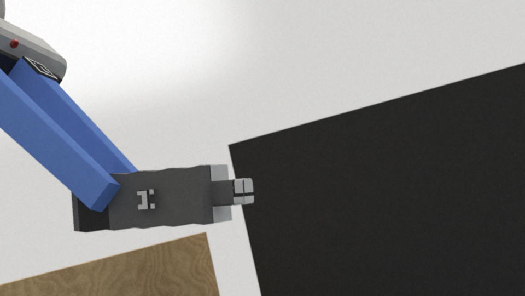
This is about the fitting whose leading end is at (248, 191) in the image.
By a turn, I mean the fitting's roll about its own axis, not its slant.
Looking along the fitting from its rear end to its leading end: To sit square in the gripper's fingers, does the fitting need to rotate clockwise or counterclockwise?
Counterclockwise
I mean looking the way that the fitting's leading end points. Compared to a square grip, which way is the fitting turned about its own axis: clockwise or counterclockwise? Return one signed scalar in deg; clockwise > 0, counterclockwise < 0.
11
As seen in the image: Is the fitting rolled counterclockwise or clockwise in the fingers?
Counterclockwise
